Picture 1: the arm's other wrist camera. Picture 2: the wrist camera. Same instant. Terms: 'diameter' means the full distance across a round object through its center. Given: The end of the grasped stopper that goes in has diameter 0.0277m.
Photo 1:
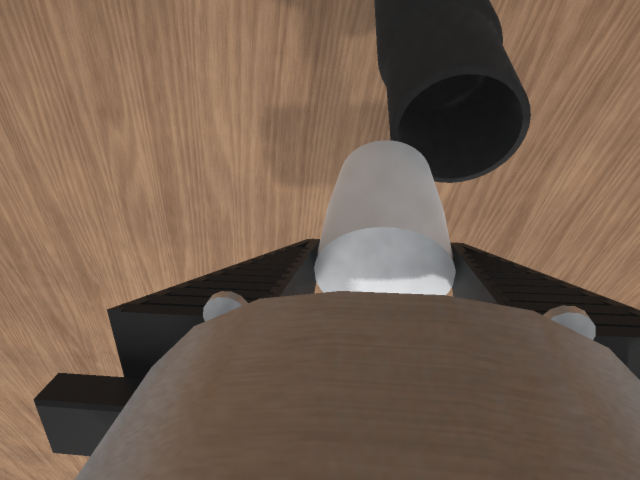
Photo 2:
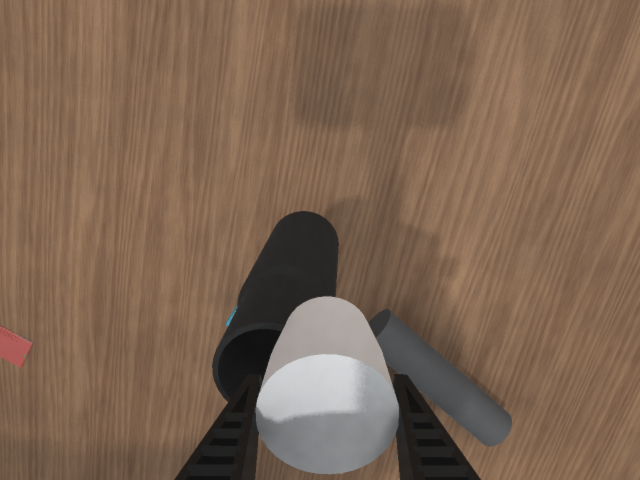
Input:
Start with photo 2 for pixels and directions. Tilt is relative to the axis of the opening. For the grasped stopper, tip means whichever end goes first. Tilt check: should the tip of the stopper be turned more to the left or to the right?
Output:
right

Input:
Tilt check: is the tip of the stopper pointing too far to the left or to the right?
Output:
left

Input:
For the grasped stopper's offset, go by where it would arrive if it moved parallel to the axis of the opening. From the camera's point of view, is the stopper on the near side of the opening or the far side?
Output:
The near side.

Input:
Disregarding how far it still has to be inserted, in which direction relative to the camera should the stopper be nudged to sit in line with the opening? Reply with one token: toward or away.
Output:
away

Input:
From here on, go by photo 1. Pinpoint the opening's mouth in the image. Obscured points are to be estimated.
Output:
(458, 131)

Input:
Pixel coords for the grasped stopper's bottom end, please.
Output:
(384, 177)

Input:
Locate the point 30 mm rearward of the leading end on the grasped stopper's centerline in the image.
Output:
(383, 265)

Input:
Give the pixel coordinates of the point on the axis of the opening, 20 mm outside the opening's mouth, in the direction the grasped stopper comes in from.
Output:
(472, 185)

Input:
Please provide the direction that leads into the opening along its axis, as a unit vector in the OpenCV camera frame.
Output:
[0.06, -0.73, 0.68]

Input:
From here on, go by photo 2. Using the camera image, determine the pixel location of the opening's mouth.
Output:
(267, 373)

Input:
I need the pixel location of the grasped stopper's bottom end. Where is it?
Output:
(327, 335)

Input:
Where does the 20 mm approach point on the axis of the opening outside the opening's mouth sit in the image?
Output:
(253, 421)

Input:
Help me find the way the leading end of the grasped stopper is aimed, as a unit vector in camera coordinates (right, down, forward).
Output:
[0.01, -0.31, 0.95]

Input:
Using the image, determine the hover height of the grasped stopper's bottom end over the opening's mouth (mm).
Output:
1 mm

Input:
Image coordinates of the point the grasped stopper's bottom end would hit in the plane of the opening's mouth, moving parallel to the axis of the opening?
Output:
(327, 334)

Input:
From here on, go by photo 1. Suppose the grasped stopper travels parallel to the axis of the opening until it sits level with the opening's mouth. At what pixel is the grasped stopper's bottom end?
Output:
(384, 176)

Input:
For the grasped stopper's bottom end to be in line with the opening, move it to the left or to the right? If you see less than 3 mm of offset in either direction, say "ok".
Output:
Right

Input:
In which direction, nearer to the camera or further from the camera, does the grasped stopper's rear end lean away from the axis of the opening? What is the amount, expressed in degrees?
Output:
Nearer, 1°
